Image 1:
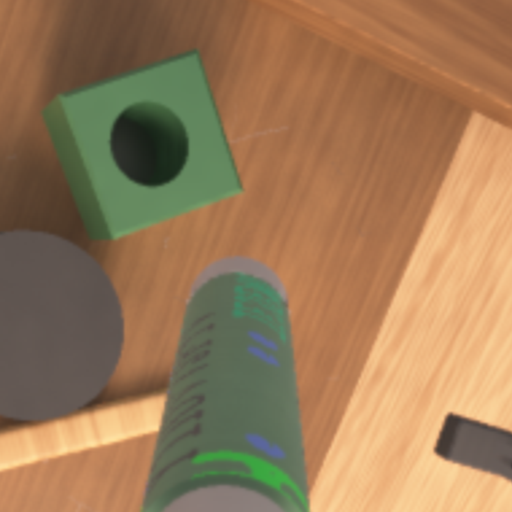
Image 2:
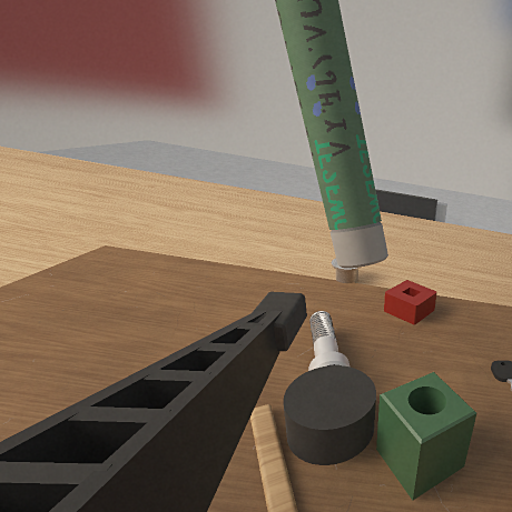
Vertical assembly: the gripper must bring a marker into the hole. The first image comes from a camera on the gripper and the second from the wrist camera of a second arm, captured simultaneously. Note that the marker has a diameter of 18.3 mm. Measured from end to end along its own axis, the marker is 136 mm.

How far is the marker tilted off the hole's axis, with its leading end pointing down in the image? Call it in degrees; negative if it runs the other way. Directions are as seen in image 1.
-11

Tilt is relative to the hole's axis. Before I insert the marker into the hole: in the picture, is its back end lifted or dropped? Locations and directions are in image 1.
Dropped
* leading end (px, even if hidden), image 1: (238, 306)
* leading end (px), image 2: (363, 262)
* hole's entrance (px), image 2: (427, 399)

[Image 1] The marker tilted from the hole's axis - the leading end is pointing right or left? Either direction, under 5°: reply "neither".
right
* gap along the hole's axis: 75.7 mm
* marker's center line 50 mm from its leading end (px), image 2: (331, 113)
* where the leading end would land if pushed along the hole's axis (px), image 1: (156, 287)

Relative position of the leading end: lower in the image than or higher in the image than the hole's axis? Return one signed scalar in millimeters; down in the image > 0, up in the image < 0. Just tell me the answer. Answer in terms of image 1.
33.0

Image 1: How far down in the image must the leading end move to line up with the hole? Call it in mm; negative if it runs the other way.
-33.0
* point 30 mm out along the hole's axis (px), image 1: (176, 133)
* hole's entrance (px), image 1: (149, 144)
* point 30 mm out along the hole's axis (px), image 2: (434, 351)
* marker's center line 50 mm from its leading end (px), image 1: (233, 395)
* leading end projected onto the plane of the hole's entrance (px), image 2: (359, 411)

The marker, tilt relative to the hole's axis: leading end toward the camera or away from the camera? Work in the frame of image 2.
toward

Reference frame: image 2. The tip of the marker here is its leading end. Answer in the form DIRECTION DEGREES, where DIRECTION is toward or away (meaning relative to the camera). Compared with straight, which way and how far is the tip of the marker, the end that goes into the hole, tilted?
toward 13

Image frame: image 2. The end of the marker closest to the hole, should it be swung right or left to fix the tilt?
It should be swung left.

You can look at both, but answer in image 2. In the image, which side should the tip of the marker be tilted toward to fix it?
Left
